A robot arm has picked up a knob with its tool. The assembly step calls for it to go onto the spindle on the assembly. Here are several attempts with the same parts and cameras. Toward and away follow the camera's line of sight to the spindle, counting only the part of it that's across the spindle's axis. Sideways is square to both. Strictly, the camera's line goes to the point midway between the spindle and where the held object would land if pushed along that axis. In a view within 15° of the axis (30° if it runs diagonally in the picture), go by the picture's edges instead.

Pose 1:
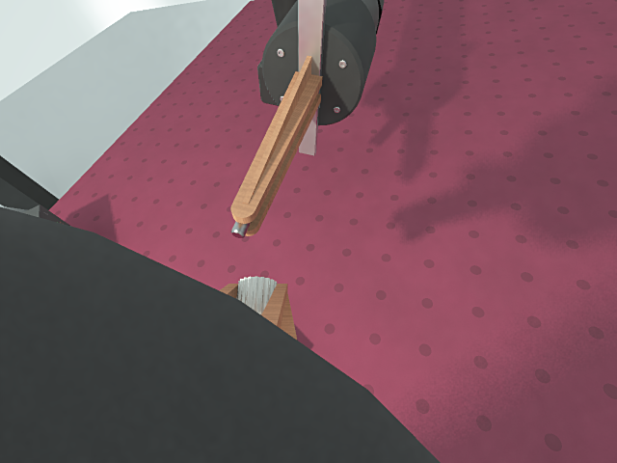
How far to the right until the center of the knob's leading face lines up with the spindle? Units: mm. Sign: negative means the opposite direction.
-18.0

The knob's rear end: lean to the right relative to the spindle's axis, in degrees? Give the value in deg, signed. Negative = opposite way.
16

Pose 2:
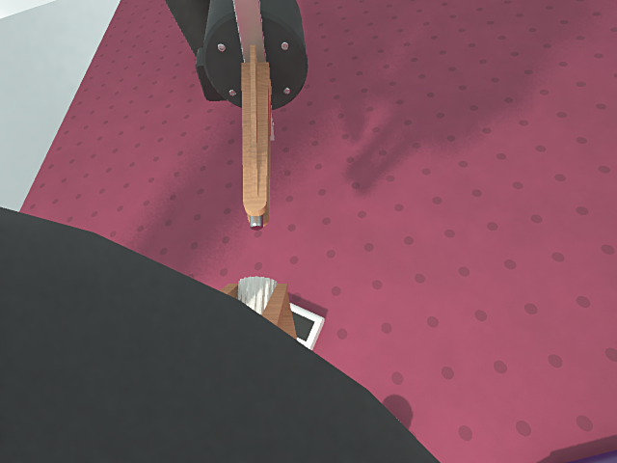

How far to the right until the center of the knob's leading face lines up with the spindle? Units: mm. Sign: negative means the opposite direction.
-0.8

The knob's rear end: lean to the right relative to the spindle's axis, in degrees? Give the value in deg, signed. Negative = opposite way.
-5

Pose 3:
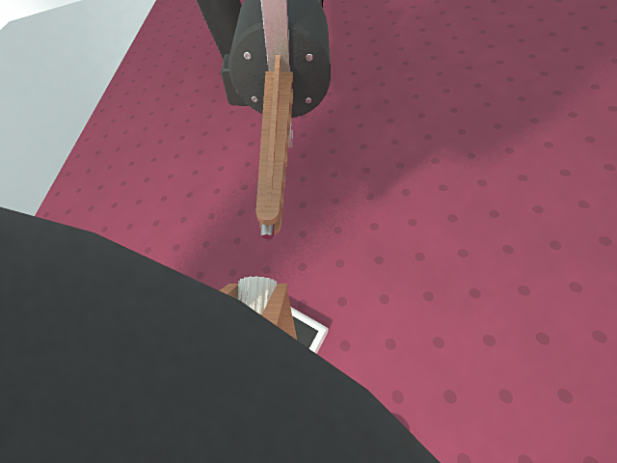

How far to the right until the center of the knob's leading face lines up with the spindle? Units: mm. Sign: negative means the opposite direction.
2.4

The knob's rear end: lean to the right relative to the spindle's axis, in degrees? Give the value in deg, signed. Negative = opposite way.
0

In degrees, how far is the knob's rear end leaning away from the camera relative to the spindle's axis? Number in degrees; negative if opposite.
0

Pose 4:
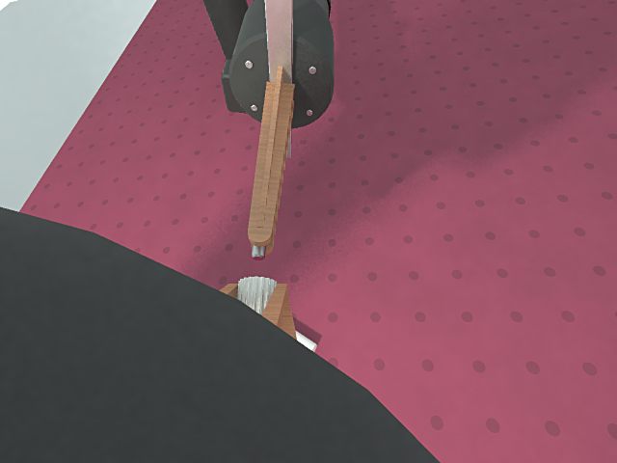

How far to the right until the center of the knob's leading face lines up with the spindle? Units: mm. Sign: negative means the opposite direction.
-1.7

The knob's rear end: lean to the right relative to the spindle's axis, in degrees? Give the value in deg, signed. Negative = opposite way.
2

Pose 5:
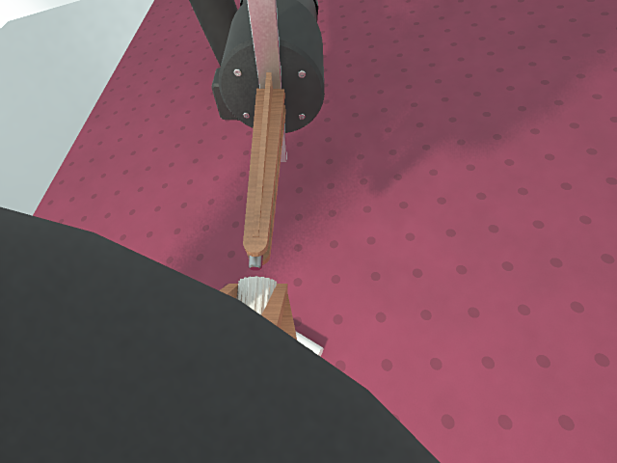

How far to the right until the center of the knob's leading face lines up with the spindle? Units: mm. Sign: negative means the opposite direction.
-2.2

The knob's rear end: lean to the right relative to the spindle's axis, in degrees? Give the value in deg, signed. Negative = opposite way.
0

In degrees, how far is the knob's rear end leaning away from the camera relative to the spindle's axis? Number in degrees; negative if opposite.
0

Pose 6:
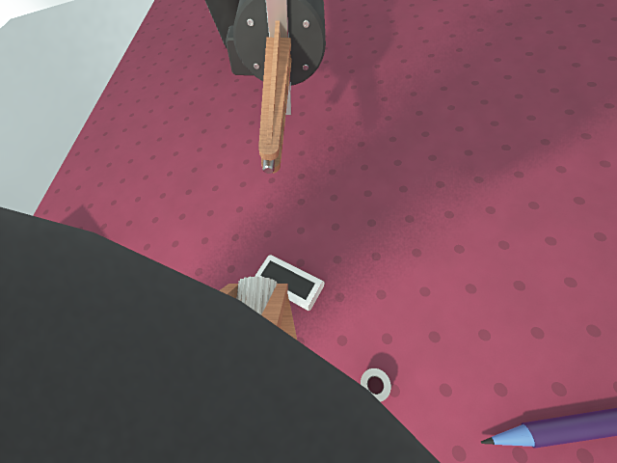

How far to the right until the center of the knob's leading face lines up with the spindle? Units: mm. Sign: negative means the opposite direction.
0.0

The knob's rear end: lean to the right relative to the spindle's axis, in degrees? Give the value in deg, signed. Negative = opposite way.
0

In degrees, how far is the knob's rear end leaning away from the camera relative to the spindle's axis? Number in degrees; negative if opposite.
0

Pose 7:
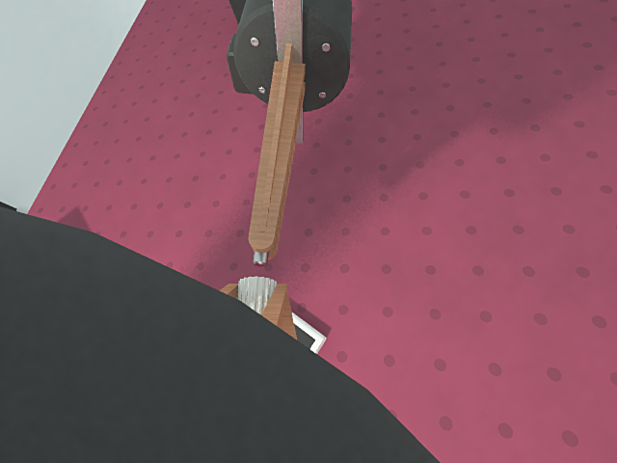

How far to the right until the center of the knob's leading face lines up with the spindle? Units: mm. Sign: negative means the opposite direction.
-0.7

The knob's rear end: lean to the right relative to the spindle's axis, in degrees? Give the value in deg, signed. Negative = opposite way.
4

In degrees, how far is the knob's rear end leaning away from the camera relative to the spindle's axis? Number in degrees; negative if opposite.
-6

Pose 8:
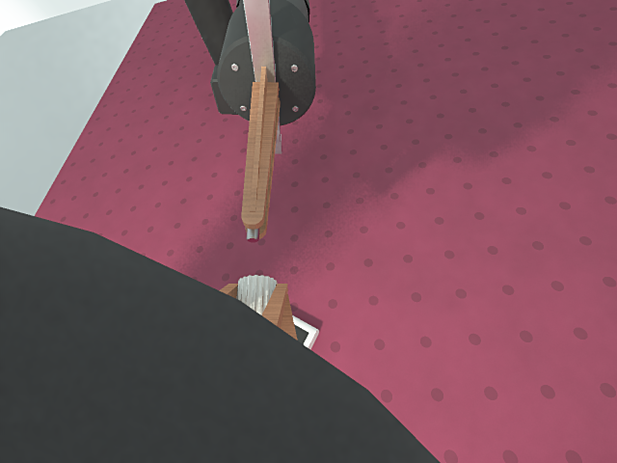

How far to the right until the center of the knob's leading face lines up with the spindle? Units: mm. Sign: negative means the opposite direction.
-4.5

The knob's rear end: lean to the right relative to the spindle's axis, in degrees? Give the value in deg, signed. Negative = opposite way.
1

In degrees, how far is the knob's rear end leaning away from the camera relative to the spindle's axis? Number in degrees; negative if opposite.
-1
